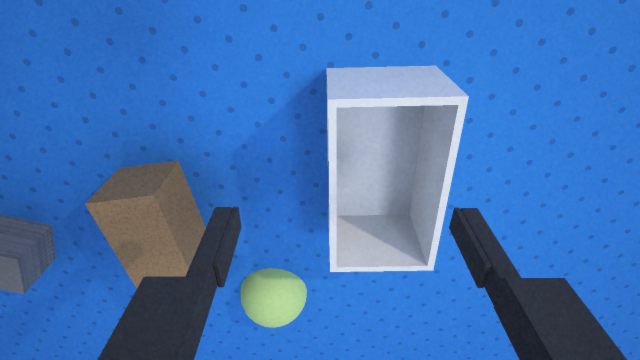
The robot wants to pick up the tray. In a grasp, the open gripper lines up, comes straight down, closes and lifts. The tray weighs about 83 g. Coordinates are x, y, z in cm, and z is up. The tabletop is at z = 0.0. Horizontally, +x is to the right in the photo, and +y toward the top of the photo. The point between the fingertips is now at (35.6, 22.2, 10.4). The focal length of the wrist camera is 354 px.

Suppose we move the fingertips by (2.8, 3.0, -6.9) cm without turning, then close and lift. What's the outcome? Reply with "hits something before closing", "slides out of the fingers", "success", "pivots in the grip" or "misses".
success

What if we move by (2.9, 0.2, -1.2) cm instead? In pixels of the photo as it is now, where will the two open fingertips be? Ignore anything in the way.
(316, 195) and (513, 195)

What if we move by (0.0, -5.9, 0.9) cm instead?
(251, 331) and (431, 332)

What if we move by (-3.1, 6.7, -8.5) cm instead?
(194, 2) and (360, 3)

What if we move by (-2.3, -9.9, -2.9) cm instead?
(230, 317) and (366, 318)
